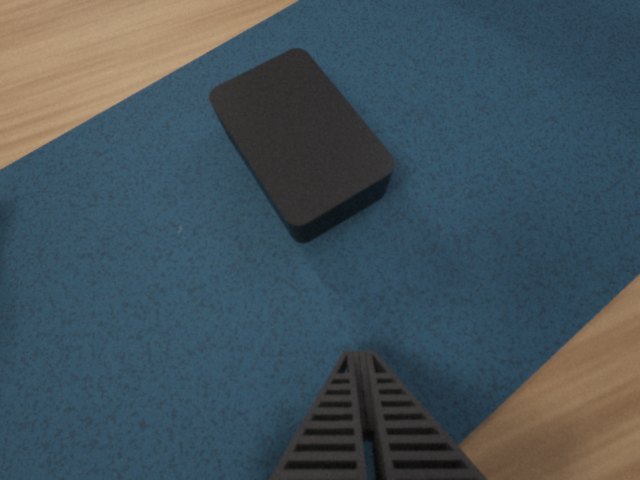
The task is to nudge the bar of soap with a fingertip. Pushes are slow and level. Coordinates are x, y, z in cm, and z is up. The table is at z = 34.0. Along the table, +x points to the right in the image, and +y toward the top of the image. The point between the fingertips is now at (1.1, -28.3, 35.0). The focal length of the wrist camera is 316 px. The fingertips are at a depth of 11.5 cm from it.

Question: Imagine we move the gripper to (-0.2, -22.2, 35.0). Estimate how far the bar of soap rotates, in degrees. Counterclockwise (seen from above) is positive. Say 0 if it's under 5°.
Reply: 0

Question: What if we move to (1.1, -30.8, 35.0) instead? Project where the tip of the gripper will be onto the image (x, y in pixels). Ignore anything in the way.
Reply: (362, 437)

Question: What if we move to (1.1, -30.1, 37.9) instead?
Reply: (370, 440)

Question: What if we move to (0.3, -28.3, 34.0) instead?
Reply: (336, 355)

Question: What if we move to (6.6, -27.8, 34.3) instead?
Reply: (501, 342)
